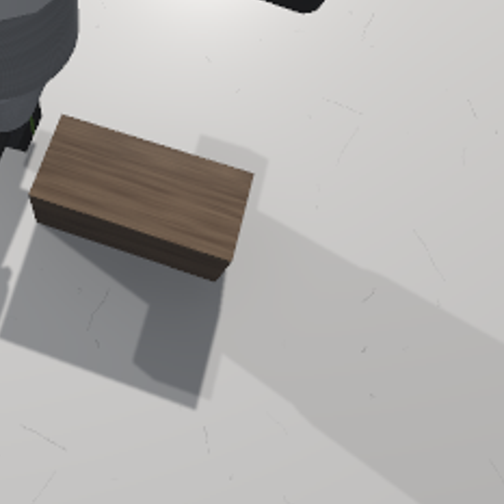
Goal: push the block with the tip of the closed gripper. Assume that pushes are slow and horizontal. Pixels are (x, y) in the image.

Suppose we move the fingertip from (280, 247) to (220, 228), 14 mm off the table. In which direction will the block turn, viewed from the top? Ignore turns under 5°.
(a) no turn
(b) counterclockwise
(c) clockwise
a
